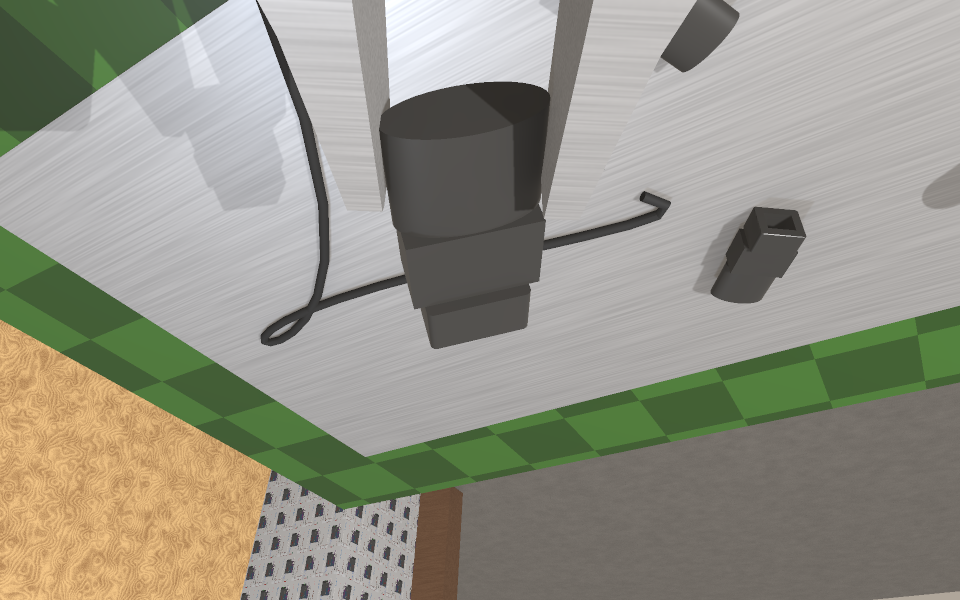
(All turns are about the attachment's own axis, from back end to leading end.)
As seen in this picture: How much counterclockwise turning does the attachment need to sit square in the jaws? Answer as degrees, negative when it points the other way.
-16
